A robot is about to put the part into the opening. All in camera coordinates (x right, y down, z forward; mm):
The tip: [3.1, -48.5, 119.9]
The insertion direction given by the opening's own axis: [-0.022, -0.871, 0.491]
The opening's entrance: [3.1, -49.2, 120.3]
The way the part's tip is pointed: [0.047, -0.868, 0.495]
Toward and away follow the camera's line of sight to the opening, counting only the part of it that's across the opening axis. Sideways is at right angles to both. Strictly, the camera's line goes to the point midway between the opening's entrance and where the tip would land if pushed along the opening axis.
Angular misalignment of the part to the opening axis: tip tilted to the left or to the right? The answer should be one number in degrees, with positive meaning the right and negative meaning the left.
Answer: 4
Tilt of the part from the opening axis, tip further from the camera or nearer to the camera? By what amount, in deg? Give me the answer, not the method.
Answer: Further, 1°
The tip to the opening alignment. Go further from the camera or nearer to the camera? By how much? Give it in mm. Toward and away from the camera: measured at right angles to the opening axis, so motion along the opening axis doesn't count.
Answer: 0.0 mm
